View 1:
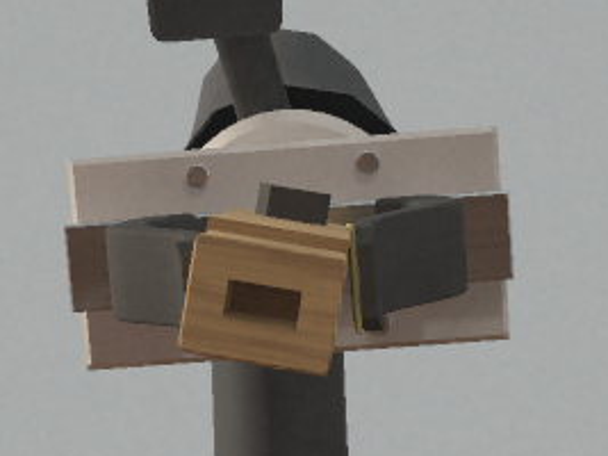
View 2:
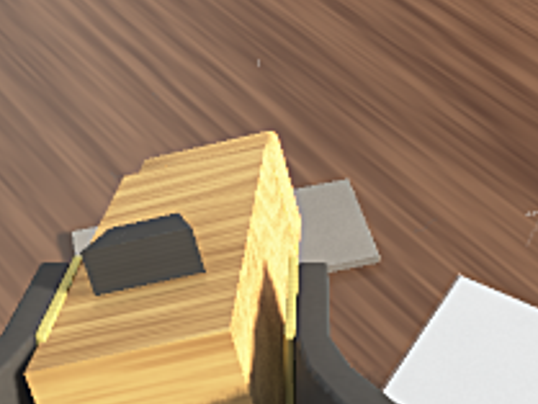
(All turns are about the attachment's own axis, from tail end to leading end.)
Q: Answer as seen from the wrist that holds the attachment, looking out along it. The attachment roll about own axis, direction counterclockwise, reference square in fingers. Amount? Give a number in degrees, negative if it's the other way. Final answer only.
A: 14
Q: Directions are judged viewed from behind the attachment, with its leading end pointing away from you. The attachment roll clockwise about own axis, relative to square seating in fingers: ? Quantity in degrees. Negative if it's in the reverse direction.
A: -14
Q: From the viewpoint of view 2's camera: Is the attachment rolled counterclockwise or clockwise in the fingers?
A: counterclockwise
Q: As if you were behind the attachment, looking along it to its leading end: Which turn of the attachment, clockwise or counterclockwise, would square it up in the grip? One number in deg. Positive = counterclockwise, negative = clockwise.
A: -14
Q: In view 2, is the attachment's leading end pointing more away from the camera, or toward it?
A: away
